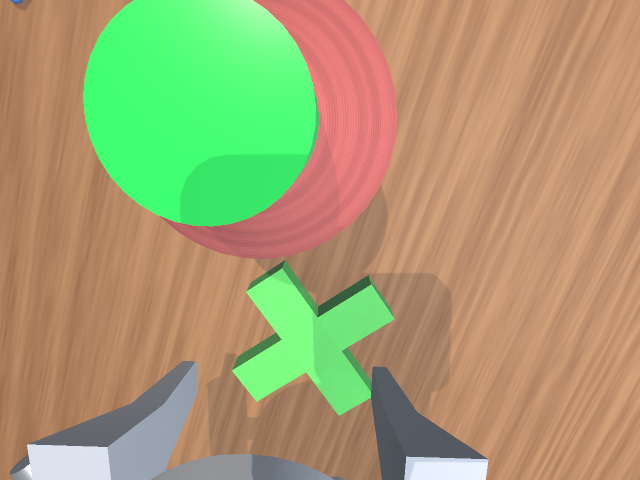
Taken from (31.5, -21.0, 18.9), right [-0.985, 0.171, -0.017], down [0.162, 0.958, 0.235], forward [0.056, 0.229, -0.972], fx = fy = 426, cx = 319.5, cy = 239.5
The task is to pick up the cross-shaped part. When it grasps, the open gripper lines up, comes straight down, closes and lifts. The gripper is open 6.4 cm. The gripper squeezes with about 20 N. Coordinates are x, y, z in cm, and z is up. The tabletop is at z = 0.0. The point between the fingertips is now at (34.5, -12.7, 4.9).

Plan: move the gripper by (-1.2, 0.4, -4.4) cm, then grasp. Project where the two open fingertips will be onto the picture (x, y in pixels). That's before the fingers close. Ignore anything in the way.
(251, 328) and (388, 332)

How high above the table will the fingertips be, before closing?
0.6 cm

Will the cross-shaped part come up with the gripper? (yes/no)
yes
